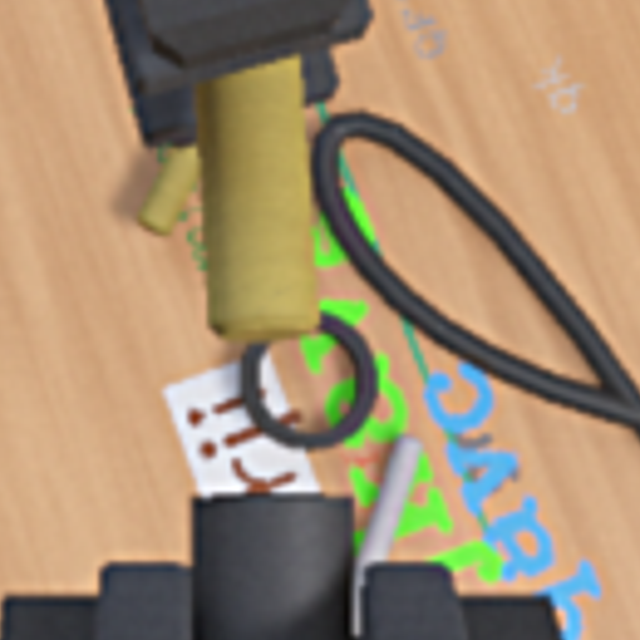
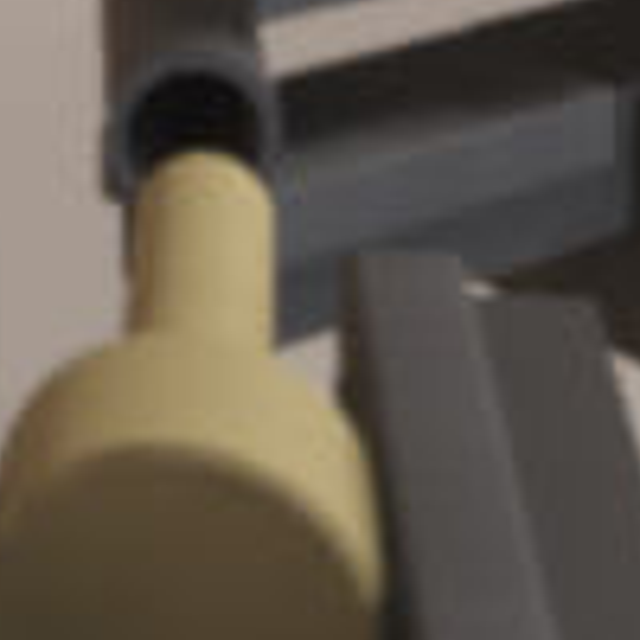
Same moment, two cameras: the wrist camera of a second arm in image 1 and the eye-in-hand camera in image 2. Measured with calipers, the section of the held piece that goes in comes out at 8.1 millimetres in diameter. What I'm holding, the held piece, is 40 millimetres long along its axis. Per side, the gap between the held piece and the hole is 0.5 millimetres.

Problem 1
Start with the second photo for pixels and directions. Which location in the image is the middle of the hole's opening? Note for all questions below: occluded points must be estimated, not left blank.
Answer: (194, 136)
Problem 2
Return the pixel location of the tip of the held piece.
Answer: (204, 212)
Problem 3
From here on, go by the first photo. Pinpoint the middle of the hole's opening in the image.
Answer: (271, 494)
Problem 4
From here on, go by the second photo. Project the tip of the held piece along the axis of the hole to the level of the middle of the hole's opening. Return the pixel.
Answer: (194, 141)
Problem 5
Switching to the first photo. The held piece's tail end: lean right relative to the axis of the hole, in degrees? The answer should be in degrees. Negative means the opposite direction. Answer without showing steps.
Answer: -3.1
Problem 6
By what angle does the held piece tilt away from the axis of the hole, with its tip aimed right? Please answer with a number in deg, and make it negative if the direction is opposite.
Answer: 3.1
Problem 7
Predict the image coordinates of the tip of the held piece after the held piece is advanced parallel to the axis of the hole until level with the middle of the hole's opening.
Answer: (266, 494)
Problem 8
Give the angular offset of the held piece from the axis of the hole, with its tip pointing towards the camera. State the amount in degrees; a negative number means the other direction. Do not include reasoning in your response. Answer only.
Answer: 5.3
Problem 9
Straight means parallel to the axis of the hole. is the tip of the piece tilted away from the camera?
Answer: no
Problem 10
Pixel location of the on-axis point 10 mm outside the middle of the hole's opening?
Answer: (269, 348)
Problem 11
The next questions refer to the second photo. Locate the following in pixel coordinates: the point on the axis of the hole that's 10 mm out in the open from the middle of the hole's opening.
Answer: (203, 200)
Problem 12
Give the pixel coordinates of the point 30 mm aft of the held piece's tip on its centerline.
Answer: (183, 502)
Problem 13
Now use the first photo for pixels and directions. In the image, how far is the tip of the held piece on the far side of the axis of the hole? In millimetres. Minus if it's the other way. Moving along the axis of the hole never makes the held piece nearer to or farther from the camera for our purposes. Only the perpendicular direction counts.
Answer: 0.0
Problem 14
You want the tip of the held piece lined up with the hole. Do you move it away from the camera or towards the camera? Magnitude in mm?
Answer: 0.0 mm
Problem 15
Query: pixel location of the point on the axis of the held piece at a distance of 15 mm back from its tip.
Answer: (251, 132)
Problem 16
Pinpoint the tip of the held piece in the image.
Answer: (264, 335)
